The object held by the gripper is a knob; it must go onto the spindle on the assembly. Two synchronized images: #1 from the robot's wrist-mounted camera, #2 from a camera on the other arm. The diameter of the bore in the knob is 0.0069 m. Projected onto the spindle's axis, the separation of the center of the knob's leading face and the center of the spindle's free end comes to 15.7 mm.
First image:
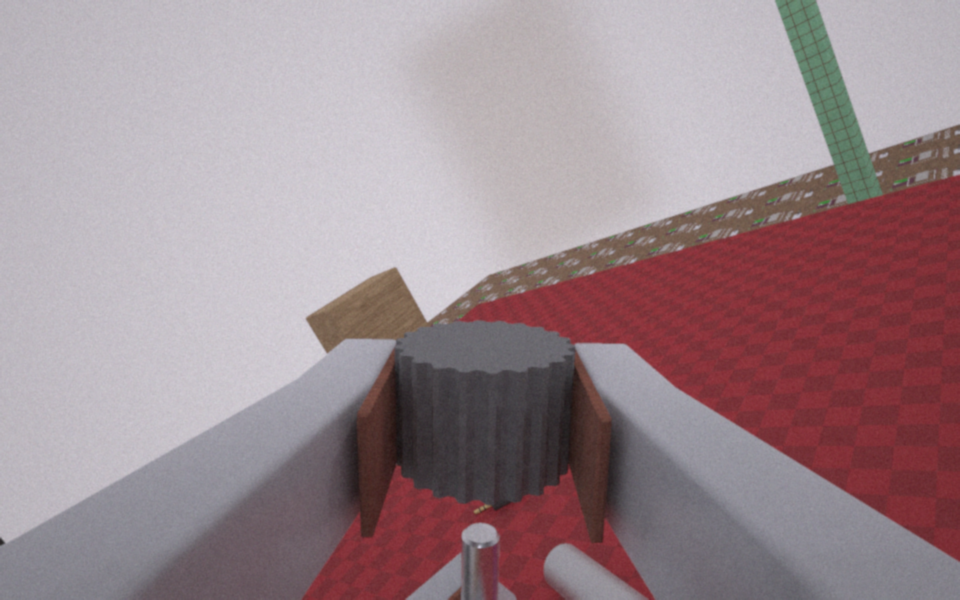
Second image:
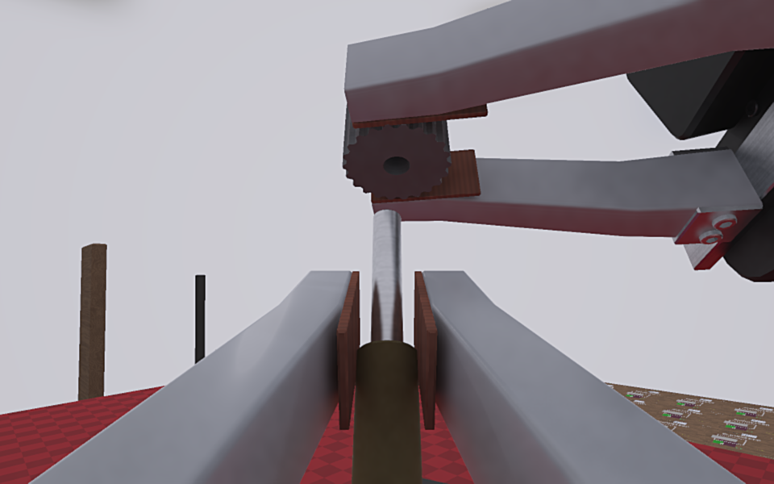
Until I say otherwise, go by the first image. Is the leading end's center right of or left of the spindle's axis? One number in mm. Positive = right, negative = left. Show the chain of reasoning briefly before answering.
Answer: Leading end at (482, 456), spindle at (480, 532)
Gap along the axis ≈ 15.7 mm
Pushed straight on, it lands at (481, 541)
Its miss has a component of 0.7 px right
Scale that way ≈ 5.86 px/mm
Offset = 0.7 / 5.86 = 0.1 mm
Answer: 0.1
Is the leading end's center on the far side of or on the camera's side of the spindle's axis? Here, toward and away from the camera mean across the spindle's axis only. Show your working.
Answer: The first image: leading end at (482, 456), spindle at (480, 532)
The second image: leading end at (396, 165), spindle at (386, 216)
Let g be the gap along the axis, d the offset away from the first image's camera, and s the offset to the right in the first image
s ≈ 0.1 mm
In the first image it looks 11.5 mm out along the axis: 0.82 g + 0.57 d = 11.5
In the second image it looks 2.5 mm across the axis (right is positive): -0.99 d + 0.12 s = 2.5
Solving: g = 15.8 mm, d = -2.5 mm
Answer: Camera's side
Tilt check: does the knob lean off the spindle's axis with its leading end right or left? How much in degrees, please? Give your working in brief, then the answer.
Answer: Leading end at (482, 456)
10 mm back along its center line: (483, 398)
If it were straight, that would be at (483, 398)
The difference has a component of 0.0 px right
At about 6.3 px/mm, that's 0.0 / 6.3 = 0.0 mm
Its rear end leans asin(0.0 / 10) = 0° that way
Answer: 0°
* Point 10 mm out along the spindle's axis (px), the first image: (481, 480)
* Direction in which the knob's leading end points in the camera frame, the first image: [-0.02, 0.98, 0.21]
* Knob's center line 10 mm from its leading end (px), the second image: (396, 137)
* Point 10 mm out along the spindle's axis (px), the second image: (386, 183)
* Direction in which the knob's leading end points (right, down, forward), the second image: [0.00, 0.84, -0.54]
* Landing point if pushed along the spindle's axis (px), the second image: (397, 215)
